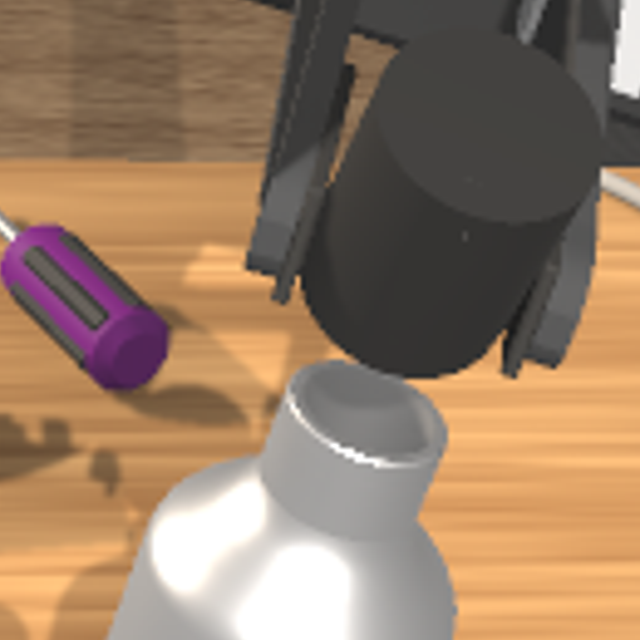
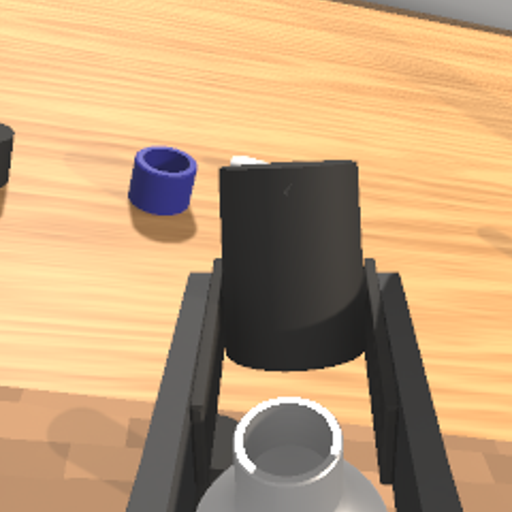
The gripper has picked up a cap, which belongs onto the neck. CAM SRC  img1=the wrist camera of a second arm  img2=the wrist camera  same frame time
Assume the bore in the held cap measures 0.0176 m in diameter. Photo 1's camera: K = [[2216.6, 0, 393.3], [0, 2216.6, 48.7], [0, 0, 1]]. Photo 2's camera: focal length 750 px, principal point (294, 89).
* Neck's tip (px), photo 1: (369, 409)
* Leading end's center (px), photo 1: (402, 285)
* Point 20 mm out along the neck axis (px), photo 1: (437, 239)
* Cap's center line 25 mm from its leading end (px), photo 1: (485, 132)
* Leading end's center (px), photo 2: (296, 349)
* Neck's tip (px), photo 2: (287, 437)
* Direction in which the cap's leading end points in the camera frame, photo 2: [0.05, 1.00, -0.06]
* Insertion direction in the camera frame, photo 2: [0.02, 0.92, 0.38]
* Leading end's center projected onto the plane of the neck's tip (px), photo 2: (298, 428)
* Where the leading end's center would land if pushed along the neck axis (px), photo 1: (351, 413)

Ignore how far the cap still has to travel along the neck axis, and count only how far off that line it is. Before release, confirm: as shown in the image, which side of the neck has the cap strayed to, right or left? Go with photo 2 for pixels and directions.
Right

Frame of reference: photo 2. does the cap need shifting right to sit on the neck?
no

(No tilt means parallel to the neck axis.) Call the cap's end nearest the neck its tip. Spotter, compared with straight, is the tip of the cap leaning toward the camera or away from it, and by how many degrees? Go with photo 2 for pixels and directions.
Toward the camera, 26°

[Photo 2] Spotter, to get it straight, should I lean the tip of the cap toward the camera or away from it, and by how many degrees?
Away from the camera, 26°

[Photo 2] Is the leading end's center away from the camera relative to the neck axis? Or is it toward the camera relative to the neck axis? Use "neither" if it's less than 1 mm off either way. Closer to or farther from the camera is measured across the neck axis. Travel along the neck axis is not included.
Away

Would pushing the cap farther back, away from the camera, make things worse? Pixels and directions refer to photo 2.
Yes

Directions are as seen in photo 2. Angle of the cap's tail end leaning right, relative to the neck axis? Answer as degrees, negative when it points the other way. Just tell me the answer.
-1
